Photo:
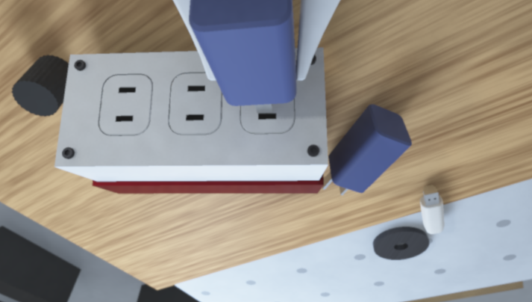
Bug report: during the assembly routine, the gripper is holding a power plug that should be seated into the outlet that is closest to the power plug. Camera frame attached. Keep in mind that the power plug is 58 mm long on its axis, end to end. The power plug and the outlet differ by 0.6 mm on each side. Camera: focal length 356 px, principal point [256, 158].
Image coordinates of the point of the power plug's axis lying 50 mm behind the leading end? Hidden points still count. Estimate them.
[244, 10]

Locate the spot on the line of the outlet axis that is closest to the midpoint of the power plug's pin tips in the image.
[267, 99]

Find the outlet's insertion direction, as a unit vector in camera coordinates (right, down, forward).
[0.07, 0.23, 0.97]

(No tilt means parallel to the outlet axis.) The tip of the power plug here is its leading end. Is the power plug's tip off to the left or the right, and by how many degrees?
The right, 4°

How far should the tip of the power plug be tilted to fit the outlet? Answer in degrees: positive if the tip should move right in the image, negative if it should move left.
-4°

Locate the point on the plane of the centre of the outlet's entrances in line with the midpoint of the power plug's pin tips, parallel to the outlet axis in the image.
[265, 99]

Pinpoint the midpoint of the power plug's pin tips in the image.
[265, 97]

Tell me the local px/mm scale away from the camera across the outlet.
2.3

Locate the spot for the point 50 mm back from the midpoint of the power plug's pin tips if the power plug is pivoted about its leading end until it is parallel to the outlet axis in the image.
[257, 22]

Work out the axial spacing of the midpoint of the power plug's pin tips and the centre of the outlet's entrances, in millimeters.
1.9 mm

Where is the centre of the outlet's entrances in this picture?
[267, 101]

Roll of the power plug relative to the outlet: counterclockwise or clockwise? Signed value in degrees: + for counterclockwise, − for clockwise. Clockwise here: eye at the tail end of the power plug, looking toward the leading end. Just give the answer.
1

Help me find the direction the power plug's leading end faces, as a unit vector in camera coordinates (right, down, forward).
[0.14, 0.30, 0.94]

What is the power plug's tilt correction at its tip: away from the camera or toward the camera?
The tip needs 5° away from the camera.

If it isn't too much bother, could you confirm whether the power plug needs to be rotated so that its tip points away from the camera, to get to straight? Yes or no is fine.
Yes

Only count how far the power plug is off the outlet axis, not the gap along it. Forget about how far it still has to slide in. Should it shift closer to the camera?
Yes

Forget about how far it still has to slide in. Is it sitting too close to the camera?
No
